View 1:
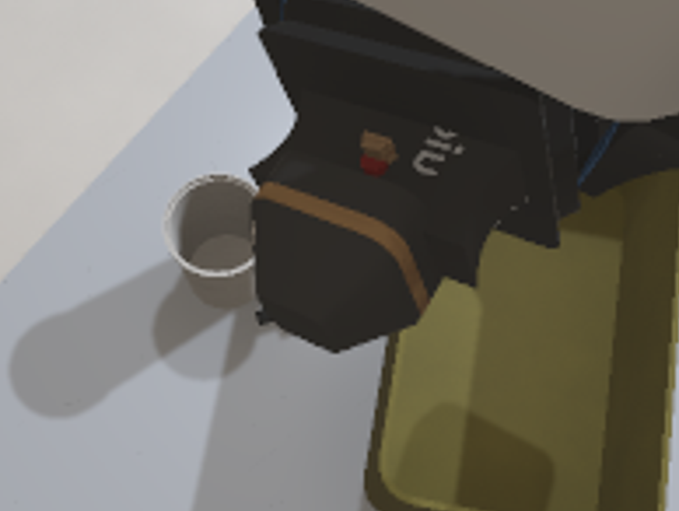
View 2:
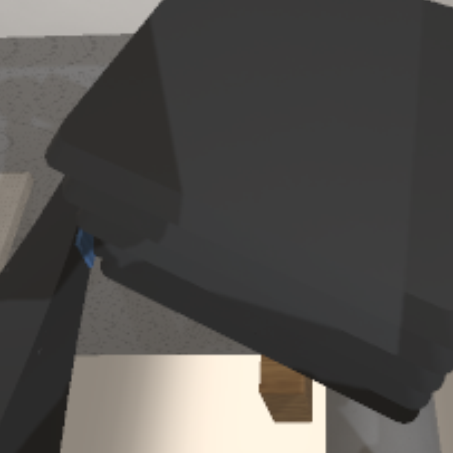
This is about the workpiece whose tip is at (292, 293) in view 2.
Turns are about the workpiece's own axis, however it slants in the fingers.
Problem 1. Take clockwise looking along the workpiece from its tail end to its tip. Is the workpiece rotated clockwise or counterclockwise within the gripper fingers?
clockwise
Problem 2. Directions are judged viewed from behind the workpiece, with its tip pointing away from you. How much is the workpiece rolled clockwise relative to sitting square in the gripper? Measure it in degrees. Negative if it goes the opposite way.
22
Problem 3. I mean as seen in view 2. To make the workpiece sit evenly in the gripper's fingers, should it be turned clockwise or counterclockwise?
counterclockwise
